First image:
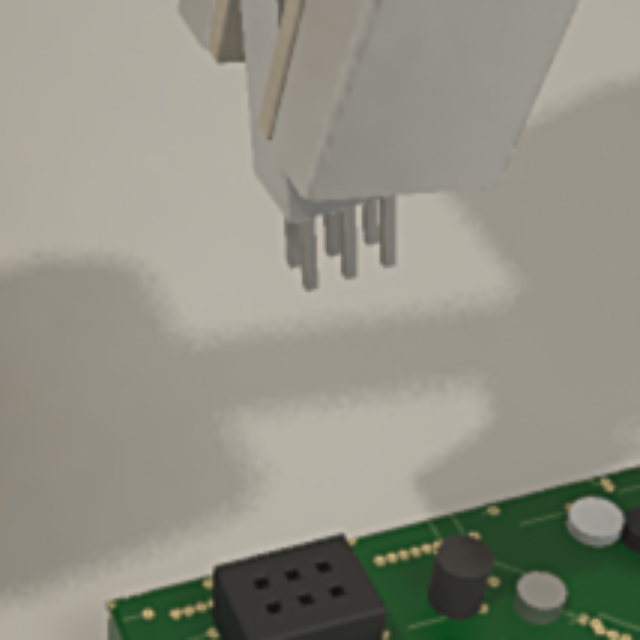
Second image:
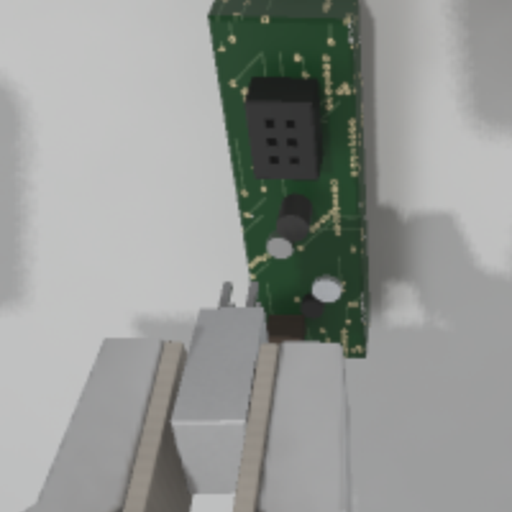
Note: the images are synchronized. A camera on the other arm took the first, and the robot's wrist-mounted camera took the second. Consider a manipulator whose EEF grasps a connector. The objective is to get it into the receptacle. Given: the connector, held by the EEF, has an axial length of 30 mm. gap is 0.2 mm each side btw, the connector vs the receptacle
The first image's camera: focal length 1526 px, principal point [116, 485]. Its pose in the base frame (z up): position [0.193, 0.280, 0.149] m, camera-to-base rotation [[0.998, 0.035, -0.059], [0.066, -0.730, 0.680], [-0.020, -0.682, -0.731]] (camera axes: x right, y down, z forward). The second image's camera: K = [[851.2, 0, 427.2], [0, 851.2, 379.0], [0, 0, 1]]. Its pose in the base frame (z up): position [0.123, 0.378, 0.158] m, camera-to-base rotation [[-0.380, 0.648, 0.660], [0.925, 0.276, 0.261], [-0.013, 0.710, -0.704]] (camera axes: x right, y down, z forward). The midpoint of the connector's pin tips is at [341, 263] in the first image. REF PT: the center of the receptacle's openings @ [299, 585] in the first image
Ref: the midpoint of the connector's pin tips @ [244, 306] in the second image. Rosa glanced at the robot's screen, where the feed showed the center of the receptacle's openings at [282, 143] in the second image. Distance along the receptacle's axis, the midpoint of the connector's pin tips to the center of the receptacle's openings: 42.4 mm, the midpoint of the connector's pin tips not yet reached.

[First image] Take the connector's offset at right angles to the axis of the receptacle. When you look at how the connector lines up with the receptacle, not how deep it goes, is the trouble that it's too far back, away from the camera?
Yes
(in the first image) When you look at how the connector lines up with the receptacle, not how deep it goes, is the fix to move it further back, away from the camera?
No
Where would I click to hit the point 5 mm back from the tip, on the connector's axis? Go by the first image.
[339, 215]
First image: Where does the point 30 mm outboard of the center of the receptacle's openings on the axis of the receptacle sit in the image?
[322, 375]
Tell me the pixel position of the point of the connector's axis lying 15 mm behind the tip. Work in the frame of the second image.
[231, 375]
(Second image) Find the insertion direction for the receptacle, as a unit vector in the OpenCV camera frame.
[0.01, -0.71, 0.70]
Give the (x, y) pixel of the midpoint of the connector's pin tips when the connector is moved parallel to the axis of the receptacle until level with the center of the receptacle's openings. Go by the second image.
[284, 147]
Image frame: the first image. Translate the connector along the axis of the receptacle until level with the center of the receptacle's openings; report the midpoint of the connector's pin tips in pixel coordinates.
[305, 581]
